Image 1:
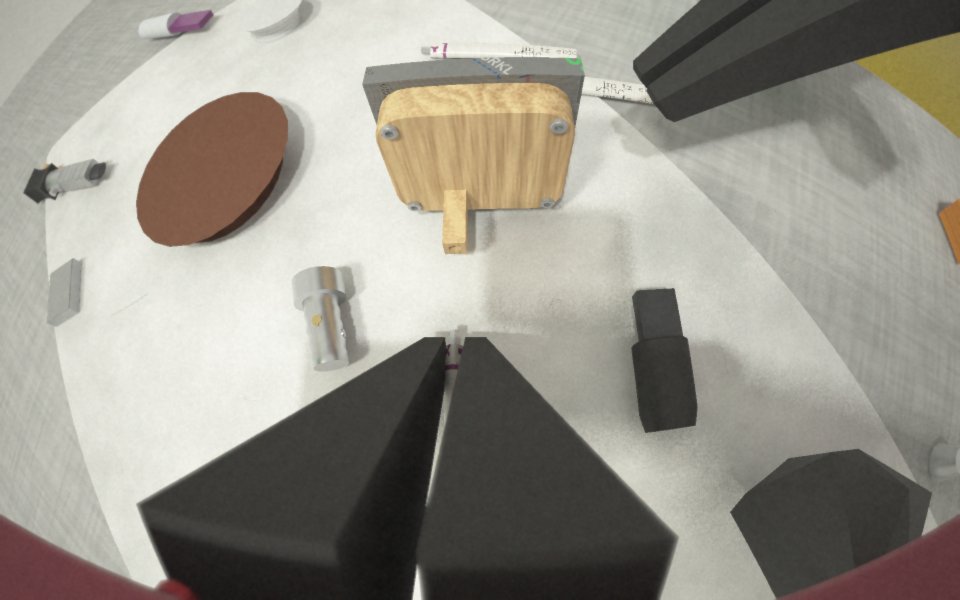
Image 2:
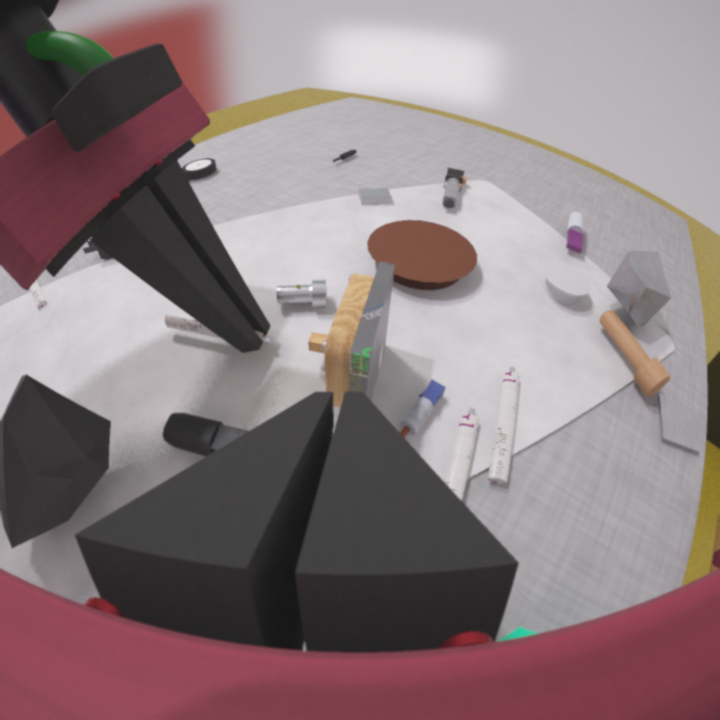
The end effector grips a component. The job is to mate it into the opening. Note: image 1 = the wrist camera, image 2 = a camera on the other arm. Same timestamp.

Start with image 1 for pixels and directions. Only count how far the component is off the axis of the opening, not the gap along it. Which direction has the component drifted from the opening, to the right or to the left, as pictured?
It has drifted to the right.

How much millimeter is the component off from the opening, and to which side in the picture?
0.9 mm to the right

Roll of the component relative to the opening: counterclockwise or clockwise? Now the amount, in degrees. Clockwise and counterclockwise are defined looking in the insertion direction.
Can't tell exactly from this view: probably between 16° clockwise and 21° counterclockwise. A closer look or another angle would help.

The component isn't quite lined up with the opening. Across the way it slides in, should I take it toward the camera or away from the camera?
toward

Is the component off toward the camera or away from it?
away

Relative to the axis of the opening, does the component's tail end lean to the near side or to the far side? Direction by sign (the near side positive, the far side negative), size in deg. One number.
0
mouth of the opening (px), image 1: (454, 248)
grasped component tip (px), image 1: (455, 330)
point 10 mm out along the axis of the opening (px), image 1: (454, 276)
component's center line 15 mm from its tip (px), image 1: (455, 376)
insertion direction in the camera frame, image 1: [0.00, -0.94, 0.33]
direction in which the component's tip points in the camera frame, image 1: [0.00, -0.94, 0.33]
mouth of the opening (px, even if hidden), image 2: (310, 341)
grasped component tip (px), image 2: (270, 341)
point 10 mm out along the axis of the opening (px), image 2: (294, 338)
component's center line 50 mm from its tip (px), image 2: (201, 327)
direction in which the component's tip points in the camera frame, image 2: [0.97, 0.19, -0.12]
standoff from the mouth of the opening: 26.3 mm
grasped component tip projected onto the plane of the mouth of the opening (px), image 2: (311, 349)
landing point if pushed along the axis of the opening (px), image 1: (457, 257)

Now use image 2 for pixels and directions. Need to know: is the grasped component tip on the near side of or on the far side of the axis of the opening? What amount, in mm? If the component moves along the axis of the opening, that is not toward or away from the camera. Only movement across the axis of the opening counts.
far side, 5.1 mm

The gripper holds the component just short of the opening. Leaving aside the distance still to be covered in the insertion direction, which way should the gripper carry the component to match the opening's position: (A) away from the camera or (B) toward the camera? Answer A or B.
B
